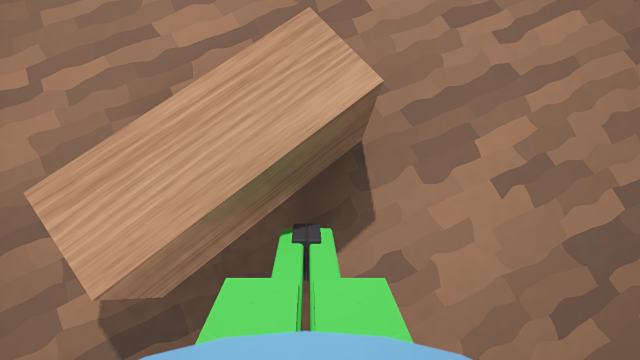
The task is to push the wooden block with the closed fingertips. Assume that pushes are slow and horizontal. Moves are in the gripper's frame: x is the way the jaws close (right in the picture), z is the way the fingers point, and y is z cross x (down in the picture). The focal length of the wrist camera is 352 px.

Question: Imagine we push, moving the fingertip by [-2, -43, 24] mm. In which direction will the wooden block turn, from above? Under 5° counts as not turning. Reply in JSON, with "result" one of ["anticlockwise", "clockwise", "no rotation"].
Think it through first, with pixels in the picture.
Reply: The push goes from [306, 242] to [303, 132].
In the picture, it goes mostly up.
The center of mass is at [232, 160]. Projected to the push's height, it's at [236, 168].
The push's line passes right of the center of mass.
Pushing up, right of the center of mass, turns it counterclockwise.
Answer: {"result": "anticlockwise"}
